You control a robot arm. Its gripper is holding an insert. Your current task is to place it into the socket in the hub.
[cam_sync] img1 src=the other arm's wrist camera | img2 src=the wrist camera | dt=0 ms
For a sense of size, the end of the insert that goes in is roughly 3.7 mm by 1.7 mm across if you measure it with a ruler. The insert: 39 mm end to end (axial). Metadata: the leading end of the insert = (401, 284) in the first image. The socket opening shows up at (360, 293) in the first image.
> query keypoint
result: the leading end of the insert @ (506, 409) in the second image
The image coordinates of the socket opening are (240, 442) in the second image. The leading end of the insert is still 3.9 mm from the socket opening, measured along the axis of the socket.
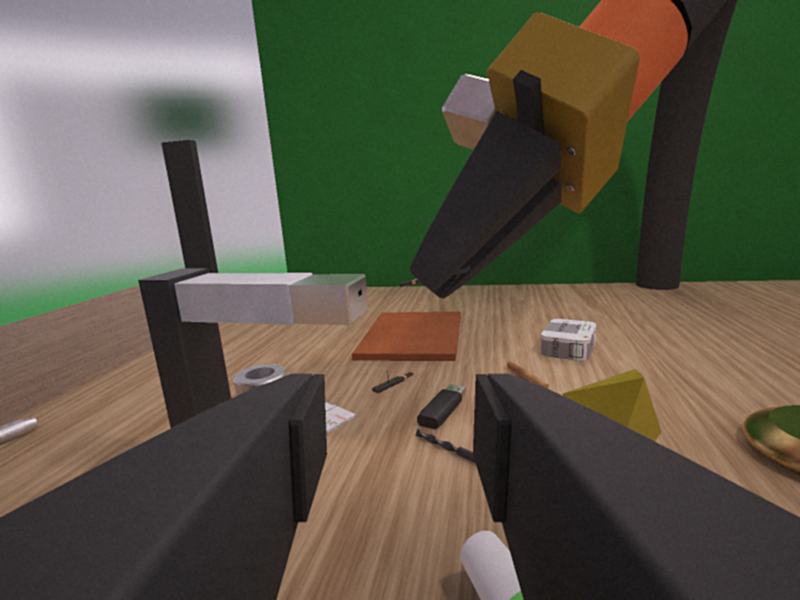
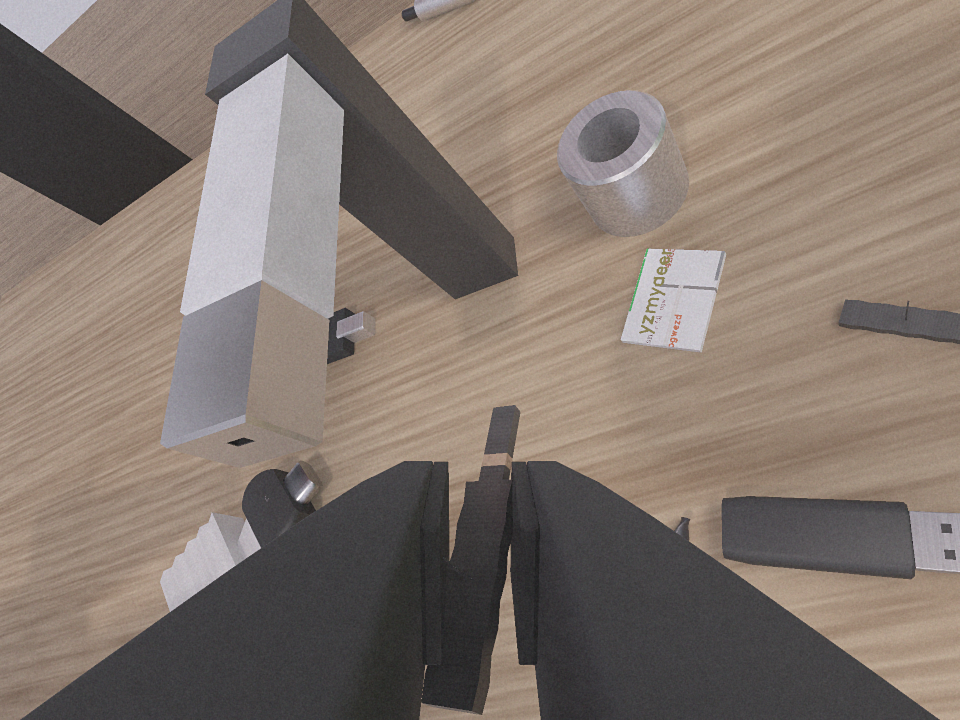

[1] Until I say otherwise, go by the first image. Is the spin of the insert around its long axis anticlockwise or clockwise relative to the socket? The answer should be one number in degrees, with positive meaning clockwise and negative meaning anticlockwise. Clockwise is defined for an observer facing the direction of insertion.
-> 1

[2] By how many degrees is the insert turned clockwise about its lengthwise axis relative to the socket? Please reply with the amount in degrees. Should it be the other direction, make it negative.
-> 1

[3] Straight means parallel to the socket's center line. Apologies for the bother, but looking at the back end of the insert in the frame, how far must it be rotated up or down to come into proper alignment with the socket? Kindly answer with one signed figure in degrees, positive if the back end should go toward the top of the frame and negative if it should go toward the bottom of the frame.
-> -12°

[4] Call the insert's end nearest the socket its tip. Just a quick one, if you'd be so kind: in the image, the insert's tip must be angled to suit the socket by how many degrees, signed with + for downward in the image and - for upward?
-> -12°

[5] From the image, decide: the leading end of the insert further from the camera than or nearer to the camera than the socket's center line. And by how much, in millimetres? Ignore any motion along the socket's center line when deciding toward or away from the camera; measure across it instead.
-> 48.2 mm further

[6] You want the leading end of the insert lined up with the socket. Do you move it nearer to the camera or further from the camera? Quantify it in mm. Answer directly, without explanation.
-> 48.2 mm nearer

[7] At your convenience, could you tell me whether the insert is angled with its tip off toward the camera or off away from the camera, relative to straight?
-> Away

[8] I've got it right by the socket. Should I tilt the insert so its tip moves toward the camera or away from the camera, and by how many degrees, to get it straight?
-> Tip toward the camera, 11°

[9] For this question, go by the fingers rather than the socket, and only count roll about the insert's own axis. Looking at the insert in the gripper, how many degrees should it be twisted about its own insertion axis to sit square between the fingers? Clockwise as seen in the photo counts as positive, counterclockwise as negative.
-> 29°

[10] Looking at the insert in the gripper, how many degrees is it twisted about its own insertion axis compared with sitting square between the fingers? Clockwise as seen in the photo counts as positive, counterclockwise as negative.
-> -29°
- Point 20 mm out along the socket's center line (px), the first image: (404, 293)
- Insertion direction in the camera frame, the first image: [-0.96, -0.01, 0.29]
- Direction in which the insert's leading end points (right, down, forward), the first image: [-0.86, 0.19, 0.47]
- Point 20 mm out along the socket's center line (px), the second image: (226, 562)
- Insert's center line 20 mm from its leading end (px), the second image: (482, 542)
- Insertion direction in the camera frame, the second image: [-0.06, -0.89, 0.45]
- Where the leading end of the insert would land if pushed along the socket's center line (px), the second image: (504, 385)
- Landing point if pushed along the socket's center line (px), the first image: (394, 284)
